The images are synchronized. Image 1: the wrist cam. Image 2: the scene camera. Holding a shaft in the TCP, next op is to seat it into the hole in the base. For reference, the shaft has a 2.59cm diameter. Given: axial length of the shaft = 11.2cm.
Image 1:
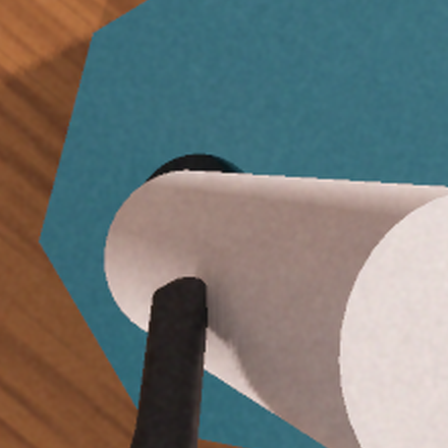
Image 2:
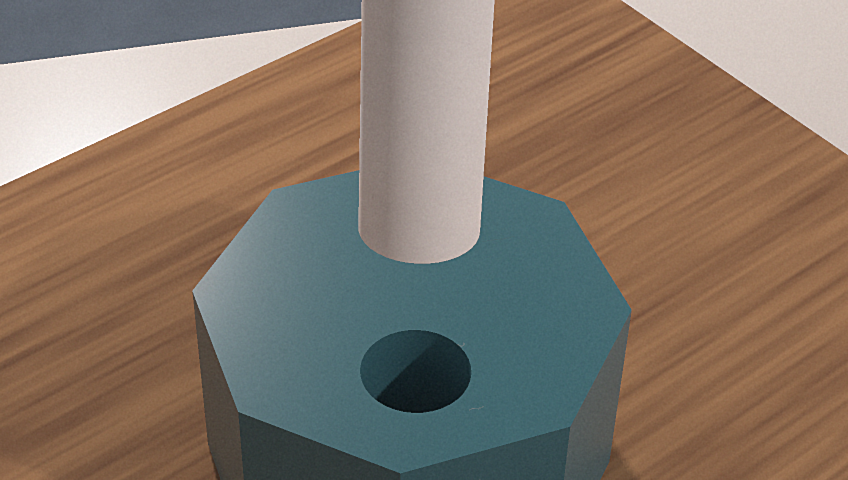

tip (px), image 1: (185, 253)
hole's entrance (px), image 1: (197, 221)
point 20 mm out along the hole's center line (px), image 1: (206, 229)
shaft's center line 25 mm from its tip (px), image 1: (223, 266)
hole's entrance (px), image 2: (415, 370)
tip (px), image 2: (419, 228)
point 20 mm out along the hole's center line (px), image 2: (417, 311)
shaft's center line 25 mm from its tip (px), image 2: (423, 127)
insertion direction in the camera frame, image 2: [-0.02, 0.72, 0.69]
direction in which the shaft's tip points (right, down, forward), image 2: [-0.03, 0.82, 0.57]
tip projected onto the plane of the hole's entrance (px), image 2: (415, 390)
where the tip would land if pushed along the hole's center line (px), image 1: (167, 228)
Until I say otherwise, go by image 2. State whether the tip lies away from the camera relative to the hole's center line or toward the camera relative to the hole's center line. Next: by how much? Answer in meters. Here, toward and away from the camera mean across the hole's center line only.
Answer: toward, 0.006 m
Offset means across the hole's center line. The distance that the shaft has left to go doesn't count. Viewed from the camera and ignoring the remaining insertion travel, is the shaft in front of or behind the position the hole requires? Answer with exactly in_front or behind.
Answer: in_front
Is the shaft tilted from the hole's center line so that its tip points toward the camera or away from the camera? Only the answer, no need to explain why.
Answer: toward
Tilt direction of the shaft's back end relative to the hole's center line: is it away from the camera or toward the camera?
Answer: away
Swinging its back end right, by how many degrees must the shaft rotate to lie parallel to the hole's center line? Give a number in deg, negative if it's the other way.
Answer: -1
